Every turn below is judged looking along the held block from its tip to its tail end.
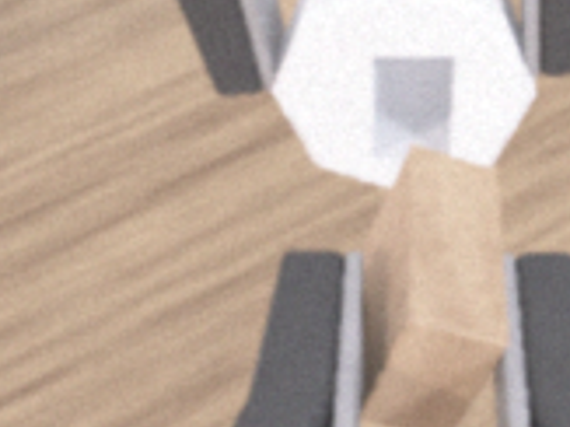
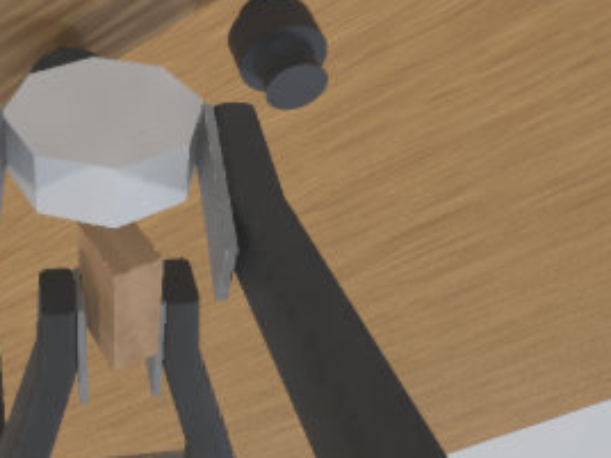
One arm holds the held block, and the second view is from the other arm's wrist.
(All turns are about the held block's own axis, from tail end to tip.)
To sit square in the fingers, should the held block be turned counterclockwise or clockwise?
Clockwise
